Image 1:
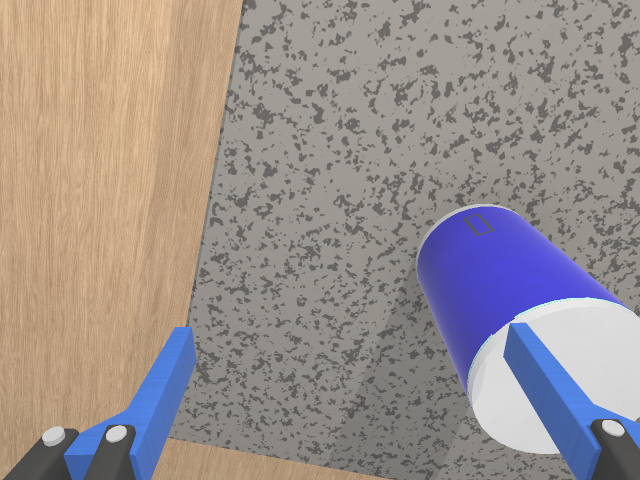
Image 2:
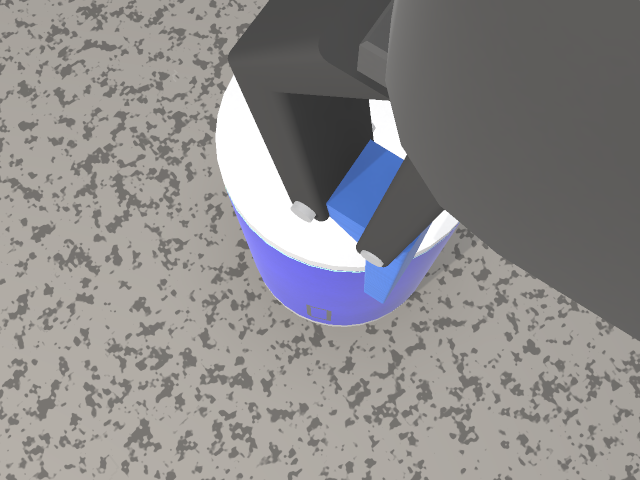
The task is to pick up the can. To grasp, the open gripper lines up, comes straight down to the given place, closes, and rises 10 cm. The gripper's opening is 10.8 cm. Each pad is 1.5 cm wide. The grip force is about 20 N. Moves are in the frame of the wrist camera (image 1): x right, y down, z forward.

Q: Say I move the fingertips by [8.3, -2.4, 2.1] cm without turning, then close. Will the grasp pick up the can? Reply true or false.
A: false

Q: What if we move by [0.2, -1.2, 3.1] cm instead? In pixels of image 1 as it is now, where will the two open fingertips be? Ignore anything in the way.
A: [221, 296] and [480, 293]

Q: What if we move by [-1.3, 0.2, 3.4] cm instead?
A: [187, 330] and [442, 327]

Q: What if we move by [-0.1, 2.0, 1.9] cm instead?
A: [206, 382] and [483, 379]

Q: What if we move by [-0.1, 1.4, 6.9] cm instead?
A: [231, 340] and [445, 337]

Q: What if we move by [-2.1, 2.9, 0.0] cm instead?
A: [134, 428] and [446, 424]

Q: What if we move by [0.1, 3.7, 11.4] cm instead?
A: [250, 360] and [428, 358]
